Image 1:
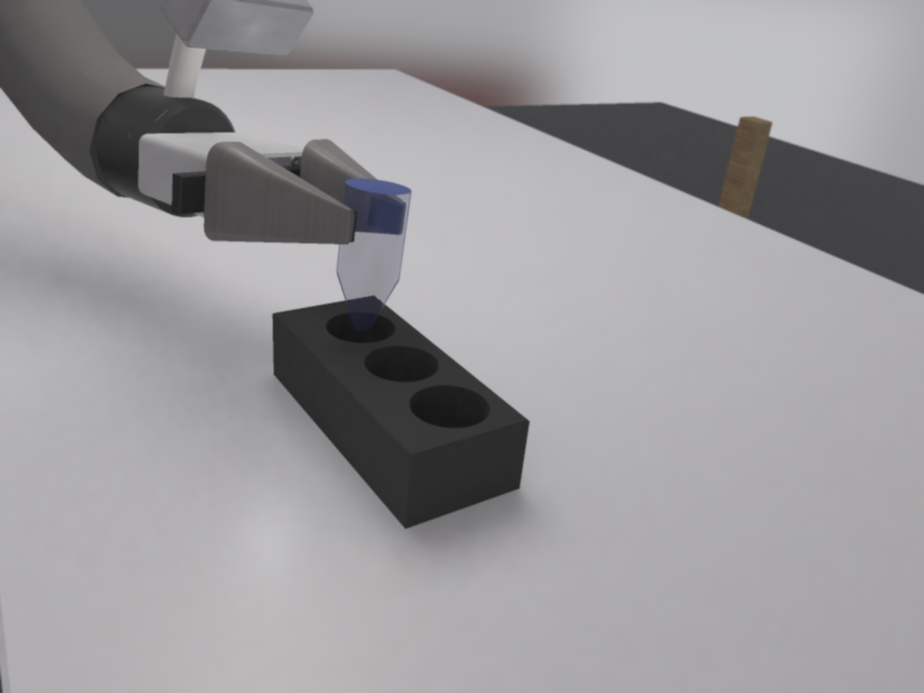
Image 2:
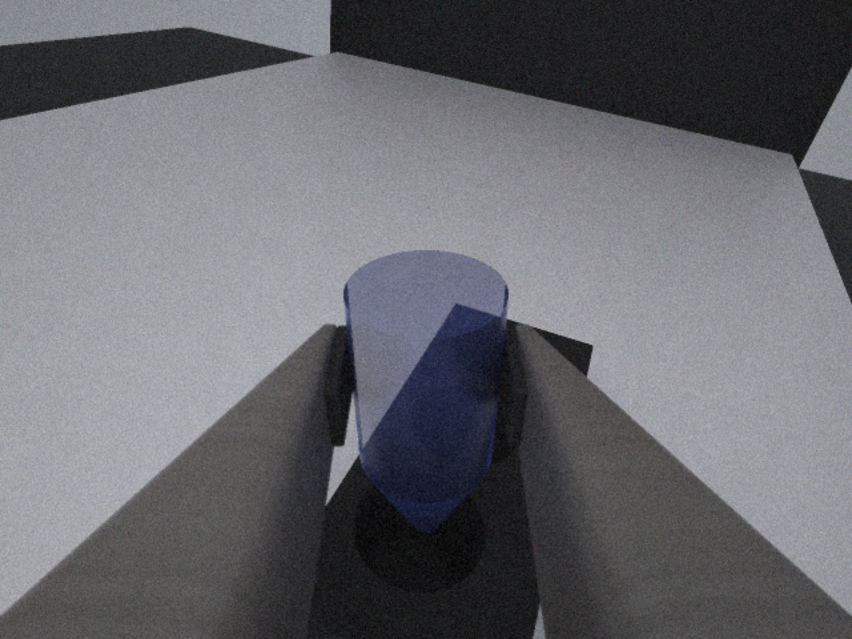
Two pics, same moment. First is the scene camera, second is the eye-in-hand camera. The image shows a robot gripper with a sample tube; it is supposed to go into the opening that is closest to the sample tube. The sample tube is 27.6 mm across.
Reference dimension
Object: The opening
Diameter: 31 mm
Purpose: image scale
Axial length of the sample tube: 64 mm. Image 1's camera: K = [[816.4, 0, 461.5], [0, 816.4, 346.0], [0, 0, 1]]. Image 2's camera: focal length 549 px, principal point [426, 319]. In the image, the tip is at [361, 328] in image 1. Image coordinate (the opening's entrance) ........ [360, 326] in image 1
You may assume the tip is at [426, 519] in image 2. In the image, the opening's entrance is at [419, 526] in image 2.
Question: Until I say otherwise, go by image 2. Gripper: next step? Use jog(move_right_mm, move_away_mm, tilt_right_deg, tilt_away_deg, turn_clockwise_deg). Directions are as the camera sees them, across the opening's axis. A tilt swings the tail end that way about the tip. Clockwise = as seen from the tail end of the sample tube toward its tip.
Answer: jog(-1.1, -1.9, 7, 1, 0)
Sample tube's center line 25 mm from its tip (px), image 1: [368, 274]
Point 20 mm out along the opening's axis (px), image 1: [362, 285]
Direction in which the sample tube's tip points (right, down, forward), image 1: [-0.16, 0.92, 0.37]
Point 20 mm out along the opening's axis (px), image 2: [430, 470]
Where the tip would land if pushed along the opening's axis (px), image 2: [425, 520]
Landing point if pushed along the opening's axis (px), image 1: [361, 329]
